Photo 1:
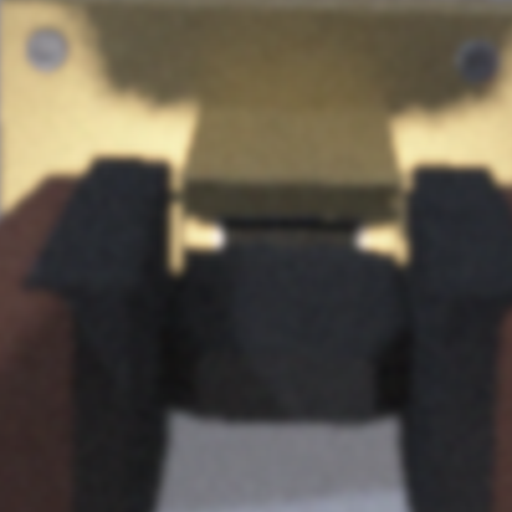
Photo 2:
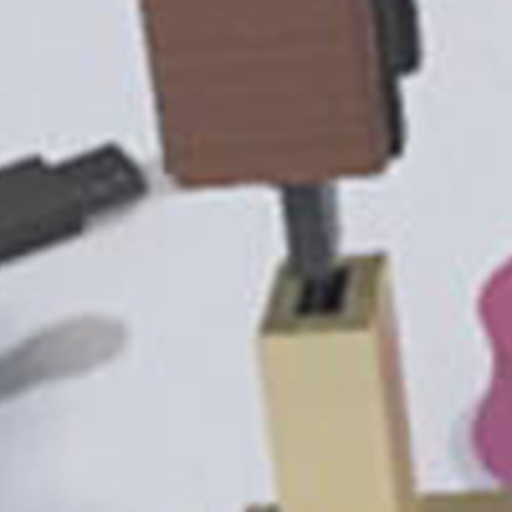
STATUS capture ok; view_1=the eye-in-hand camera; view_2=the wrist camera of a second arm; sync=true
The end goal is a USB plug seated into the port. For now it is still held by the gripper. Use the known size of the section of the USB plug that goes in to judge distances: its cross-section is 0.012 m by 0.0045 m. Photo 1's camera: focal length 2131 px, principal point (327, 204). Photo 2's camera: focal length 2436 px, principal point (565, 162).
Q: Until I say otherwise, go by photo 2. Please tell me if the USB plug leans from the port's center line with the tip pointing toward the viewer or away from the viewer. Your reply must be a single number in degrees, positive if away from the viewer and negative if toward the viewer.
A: 0
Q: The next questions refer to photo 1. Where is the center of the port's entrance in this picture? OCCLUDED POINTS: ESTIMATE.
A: (290, 247)
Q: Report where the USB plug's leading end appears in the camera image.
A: (290, 255)
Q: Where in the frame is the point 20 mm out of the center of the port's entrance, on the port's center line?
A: (288, 302)
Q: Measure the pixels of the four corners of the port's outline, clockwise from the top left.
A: (220, 218), (360, 221), (359, 276), (219, 273)
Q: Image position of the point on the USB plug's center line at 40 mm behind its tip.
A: (285, 384)
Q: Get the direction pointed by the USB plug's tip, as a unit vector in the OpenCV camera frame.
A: [-0.01, -0.20, 0.98]
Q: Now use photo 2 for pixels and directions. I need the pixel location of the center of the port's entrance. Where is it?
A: (323, 291)
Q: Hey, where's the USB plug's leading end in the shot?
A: (317, 258)
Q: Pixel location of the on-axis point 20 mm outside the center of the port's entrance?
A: (300, 120)
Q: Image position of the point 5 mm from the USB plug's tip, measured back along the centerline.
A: (311, 216)
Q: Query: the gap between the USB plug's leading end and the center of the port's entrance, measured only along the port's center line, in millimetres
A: 3.9 mm
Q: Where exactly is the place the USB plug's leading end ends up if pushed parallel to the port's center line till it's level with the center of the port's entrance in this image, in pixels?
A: (321, 291)
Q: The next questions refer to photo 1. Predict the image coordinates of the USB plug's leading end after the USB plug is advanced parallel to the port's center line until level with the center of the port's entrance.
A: (290, 245)
